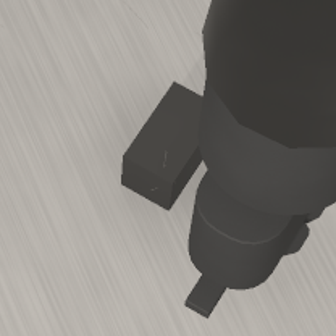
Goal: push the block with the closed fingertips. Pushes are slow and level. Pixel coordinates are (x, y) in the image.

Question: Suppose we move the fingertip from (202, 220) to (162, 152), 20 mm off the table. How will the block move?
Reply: It slides, and turns clockwise by about 35° (seen from above).

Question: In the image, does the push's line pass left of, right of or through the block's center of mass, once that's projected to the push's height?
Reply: Left of it

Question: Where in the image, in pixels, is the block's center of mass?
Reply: (171, 146)

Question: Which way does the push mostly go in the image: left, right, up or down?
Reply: up
